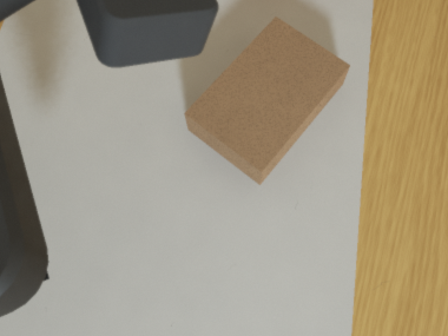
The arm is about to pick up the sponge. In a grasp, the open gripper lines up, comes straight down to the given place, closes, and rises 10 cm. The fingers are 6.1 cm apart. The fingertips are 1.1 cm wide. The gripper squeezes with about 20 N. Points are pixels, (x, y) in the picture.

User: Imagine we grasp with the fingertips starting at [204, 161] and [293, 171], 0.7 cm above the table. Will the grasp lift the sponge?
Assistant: No.
